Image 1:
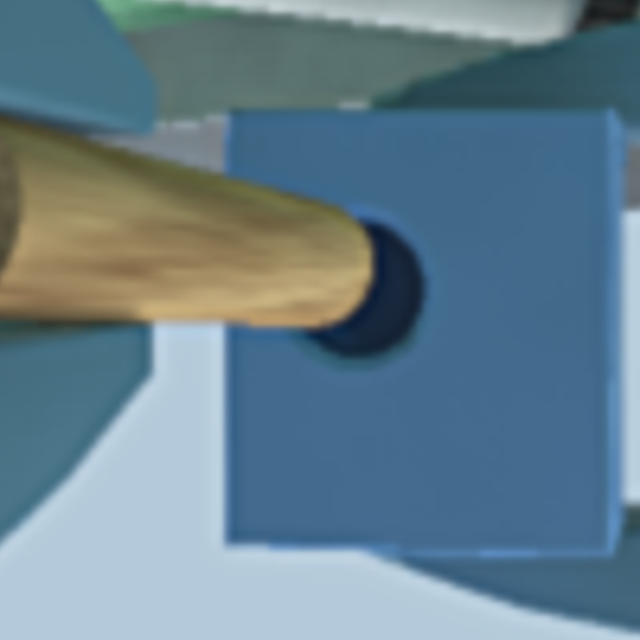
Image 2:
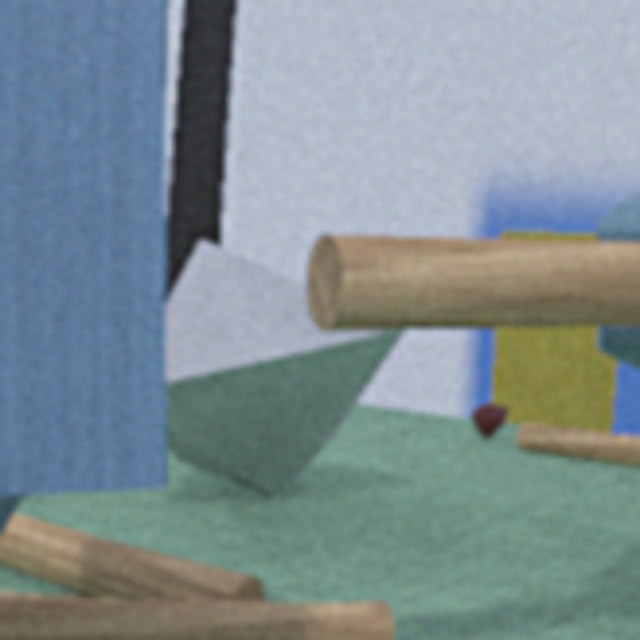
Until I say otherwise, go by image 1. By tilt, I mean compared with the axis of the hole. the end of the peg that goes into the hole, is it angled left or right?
right

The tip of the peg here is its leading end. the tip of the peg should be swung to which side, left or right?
left

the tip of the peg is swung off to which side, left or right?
right

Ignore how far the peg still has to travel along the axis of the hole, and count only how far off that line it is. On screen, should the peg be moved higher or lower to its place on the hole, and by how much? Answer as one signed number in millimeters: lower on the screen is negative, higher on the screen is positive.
-2.3 mm

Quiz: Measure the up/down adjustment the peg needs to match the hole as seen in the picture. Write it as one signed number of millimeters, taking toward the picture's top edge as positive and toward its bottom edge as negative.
-2.3 mm

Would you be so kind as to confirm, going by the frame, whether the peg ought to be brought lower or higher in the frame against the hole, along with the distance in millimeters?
Lower, 2.3 mm

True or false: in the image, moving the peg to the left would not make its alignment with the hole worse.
True
